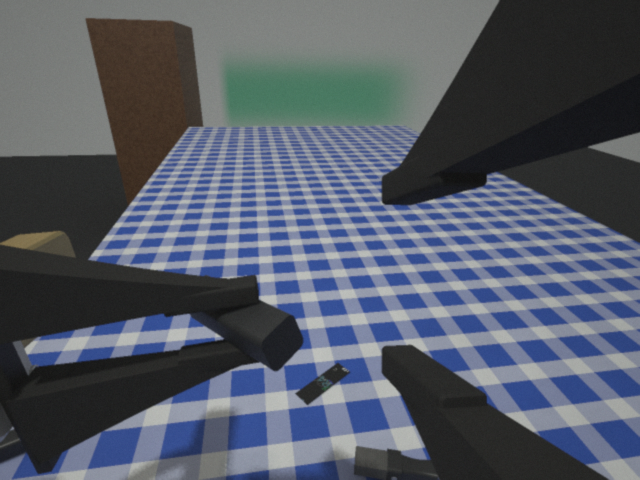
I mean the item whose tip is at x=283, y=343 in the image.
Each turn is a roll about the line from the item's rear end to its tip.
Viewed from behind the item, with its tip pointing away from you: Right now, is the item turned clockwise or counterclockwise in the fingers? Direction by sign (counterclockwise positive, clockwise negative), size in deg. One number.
-14.9
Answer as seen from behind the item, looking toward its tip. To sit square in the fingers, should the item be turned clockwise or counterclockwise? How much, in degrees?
counterclockwise, 14.9 degrees
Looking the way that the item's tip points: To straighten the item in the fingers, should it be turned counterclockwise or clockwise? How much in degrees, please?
counterclockwise, 14.9 degrees
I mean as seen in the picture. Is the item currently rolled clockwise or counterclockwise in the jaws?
counterclockwise
